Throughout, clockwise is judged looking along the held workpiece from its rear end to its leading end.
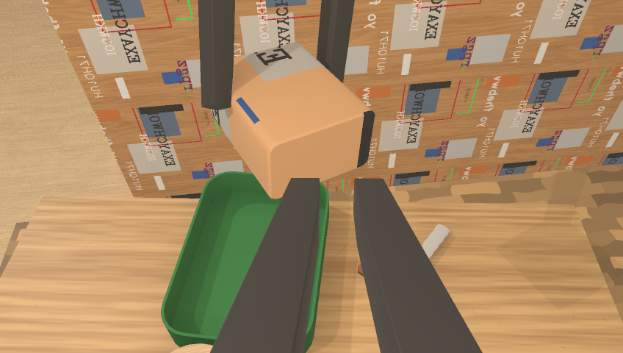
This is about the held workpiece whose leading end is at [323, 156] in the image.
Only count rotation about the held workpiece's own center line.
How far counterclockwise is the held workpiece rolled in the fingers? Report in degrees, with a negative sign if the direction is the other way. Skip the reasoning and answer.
-31
